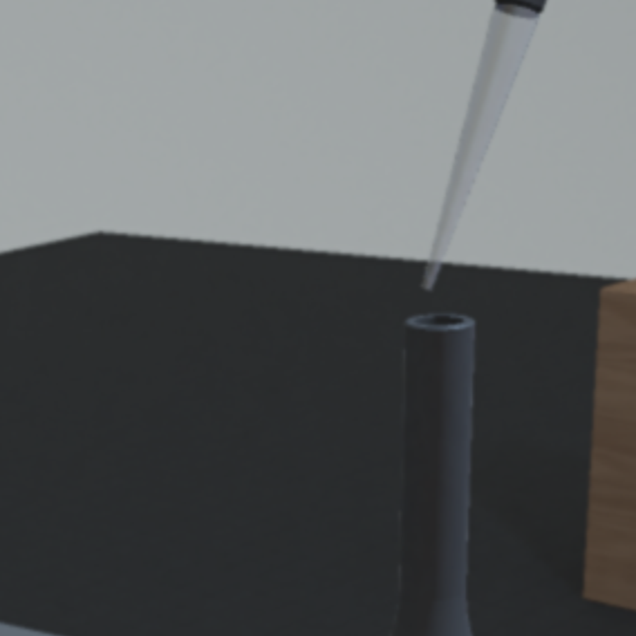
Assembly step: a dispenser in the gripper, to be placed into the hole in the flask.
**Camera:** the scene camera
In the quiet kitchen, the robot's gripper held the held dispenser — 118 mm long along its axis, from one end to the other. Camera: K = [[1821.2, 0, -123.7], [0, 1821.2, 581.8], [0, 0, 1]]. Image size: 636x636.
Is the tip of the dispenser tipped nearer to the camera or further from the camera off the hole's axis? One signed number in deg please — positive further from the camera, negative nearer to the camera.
-15
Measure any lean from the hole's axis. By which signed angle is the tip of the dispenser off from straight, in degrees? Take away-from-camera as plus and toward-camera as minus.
-15°
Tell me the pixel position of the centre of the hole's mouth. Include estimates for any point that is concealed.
(439, 320)
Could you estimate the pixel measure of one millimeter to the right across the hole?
6.0
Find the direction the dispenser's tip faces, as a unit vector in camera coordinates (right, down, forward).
[-0.27, 0.95, 0.15]
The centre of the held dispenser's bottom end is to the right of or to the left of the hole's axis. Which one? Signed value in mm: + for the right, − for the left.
-2
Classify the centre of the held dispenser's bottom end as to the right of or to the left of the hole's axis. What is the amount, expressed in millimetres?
Left, 2 mm
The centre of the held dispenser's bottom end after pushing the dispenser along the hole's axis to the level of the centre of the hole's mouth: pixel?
(425, 318)
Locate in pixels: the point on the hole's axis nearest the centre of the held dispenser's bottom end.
(440, 291)
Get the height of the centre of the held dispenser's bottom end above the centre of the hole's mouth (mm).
5 mm
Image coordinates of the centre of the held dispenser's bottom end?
(426, 289)
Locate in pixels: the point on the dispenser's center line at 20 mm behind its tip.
(462, 176)
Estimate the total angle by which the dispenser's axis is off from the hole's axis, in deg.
22°
